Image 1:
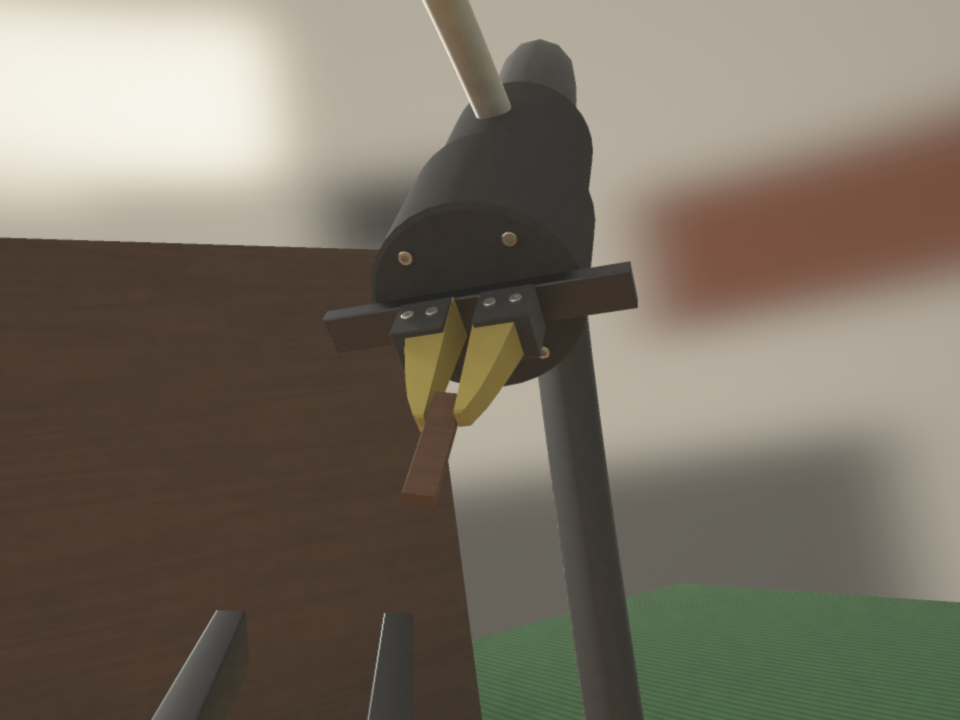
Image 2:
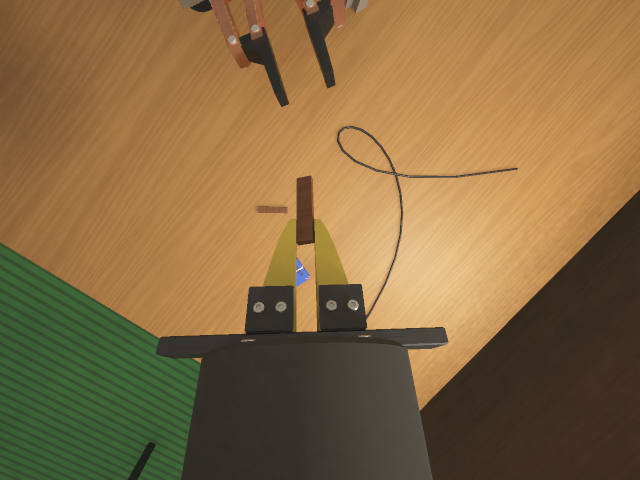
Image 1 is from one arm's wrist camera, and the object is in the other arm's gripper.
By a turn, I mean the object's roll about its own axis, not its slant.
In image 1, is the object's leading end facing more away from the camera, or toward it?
Toward
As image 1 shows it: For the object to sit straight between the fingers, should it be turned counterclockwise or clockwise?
Counterclockwise
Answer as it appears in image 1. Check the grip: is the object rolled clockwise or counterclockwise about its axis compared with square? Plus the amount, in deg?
16° clockwise
